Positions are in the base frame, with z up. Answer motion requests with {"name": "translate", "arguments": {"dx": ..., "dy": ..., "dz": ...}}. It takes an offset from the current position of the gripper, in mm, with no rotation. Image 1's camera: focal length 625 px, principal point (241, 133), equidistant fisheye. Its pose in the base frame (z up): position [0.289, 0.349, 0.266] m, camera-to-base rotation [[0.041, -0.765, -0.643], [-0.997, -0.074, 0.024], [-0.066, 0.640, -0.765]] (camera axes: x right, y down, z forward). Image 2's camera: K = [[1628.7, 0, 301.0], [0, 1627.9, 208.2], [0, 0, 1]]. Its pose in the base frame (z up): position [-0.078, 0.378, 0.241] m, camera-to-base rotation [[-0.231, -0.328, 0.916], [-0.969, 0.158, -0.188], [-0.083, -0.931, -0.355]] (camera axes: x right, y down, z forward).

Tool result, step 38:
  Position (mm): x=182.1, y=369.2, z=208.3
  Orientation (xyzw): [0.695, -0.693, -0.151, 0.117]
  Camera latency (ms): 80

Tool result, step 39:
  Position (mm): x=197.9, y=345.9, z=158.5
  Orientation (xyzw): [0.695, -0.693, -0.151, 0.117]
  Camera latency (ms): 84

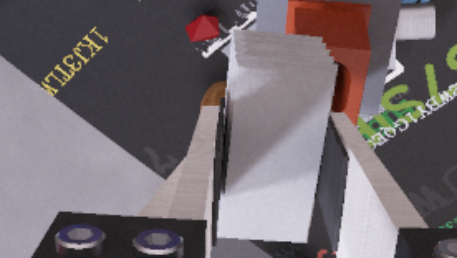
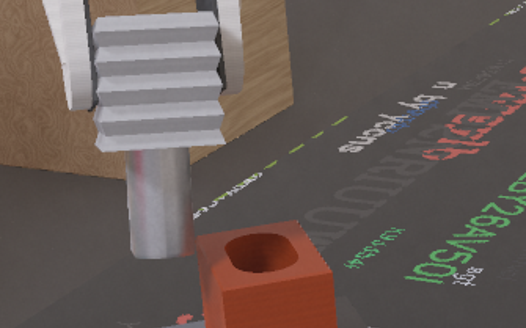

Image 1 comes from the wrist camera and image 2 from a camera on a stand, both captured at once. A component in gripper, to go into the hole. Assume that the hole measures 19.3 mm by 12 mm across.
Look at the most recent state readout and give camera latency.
84 ms

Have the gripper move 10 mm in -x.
{"name": "translate", "arguments": {"dx": -10.0, "dy": 0.0, "dz": 0.0}}

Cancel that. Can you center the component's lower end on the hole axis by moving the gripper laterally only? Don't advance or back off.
{"name": "translate", "arguments": {"dx": -0.5, "dy": -17.6, "dz": 0.0}}
